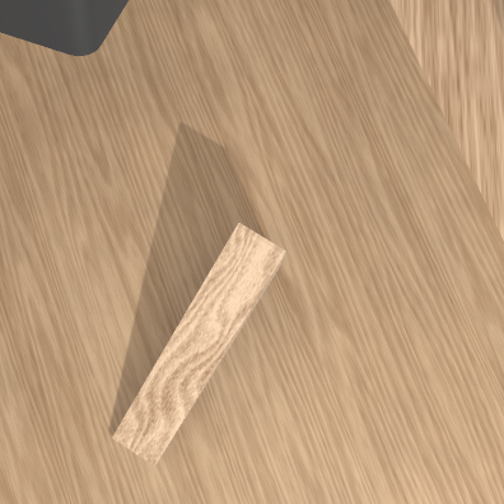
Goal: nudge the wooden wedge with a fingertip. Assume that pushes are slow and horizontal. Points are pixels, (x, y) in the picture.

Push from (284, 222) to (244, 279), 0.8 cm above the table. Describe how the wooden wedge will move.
It slides along with almost no turn.
